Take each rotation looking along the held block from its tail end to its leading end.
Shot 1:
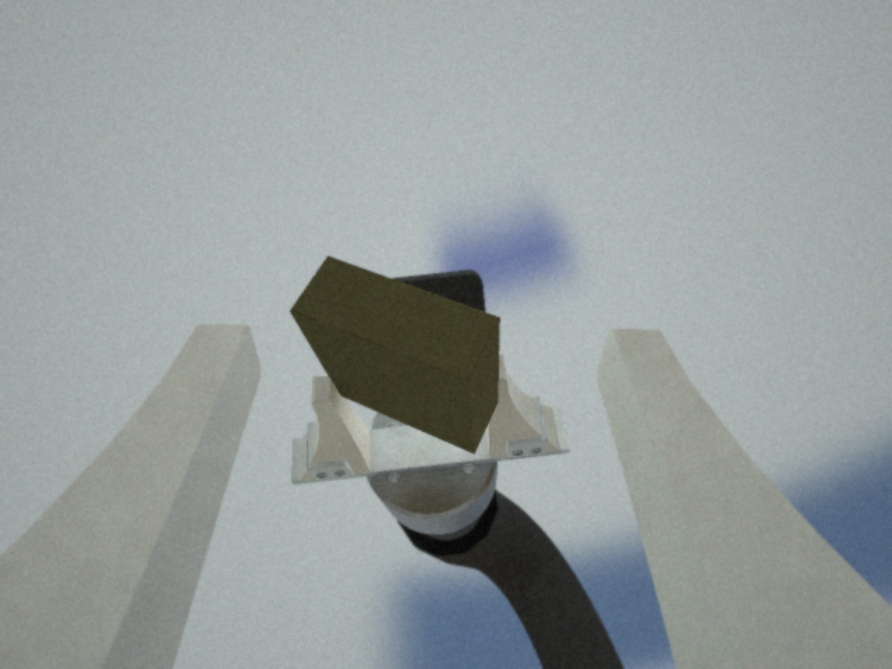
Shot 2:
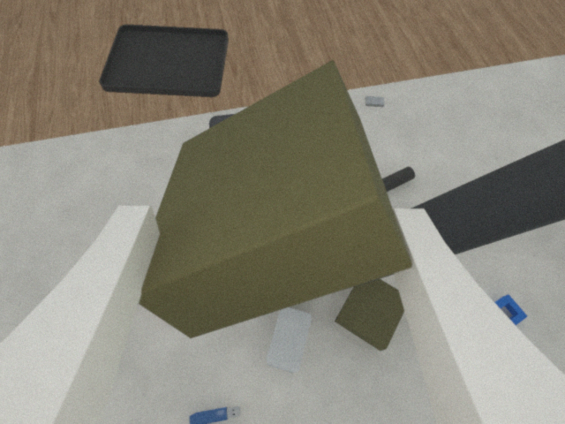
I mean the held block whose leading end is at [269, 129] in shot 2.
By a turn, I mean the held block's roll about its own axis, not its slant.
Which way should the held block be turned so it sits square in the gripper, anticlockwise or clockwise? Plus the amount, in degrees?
clockwise, 31°
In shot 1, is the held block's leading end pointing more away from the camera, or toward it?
toward
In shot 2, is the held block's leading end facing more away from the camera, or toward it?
away
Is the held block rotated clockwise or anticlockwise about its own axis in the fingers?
anticlockwise
